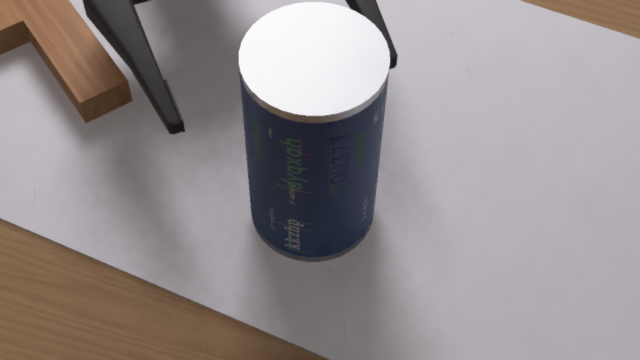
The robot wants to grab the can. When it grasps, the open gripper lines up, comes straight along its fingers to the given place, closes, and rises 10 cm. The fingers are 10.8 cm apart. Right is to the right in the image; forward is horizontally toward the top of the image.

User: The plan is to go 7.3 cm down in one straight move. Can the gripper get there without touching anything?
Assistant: No
